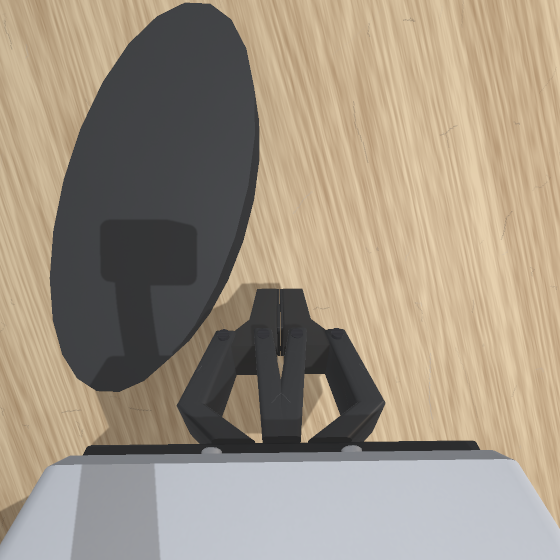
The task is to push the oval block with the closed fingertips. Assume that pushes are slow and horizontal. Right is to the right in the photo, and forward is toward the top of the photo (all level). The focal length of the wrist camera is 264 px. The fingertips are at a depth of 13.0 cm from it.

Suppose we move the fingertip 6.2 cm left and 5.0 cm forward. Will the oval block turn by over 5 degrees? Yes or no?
No

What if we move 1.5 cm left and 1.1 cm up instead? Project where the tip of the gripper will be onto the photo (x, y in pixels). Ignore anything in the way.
[247, 307]

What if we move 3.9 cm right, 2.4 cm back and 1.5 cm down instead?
[349, 342]
